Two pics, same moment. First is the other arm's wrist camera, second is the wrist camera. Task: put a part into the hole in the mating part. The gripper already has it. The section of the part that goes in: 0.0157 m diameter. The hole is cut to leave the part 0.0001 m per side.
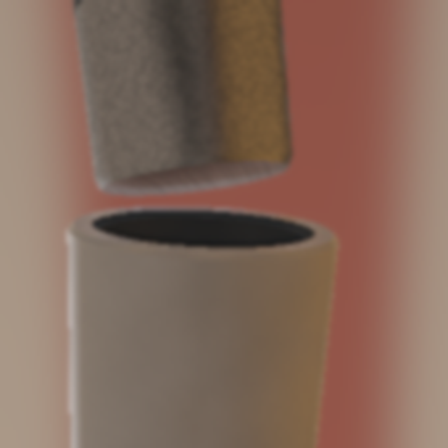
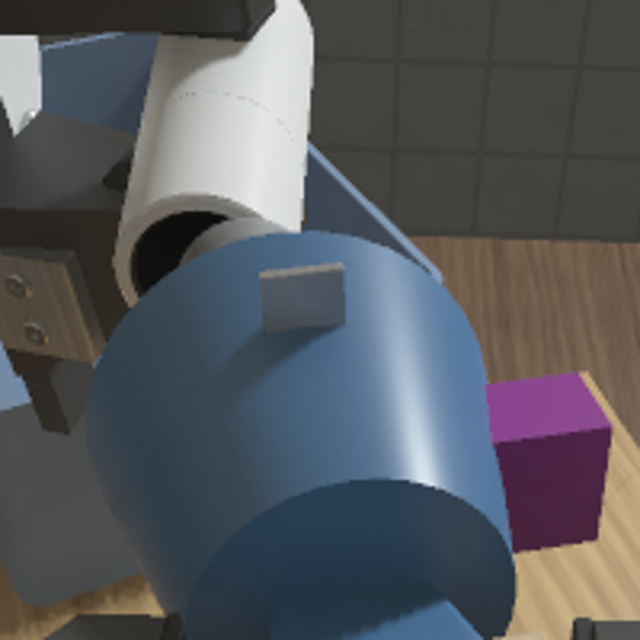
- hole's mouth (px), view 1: (203, 227)
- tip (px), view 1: (194, 179)
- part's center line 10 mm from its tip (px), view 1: (180, 39)
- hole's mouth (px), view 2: (205, 277)
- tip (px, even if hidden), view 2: (245, 284)
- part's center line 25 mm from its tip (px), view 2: (284, 403)
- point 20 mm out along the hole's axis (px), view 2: (189, 399)
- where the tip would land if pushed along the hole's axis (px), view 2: (247, 268)
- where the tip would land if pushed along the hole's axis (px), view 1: (193, 216)

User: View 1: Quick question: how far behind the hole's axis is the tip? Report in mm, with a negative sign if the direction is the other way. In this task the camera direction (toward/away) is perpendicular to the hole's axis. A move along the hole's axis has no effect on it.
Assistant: 5

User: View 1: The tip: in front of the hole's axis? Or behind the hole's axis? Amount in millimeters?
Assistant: 5 mm behind

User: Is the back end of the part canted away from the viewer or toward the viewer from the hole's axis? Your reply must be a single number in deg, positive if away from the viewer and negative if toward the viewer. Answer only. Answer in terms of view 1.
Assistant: 14

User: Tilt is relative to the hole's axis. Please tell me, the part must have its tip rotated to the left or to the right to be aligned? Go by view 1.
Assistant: To the left.

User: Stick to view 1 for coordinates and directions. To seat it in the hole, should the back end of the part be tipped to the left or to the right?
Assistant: right

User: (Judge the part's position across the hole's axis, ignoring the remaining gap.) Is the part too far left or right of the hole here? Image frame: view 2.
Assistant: right

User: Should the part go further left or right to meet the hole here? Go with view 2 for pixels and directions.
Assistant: left
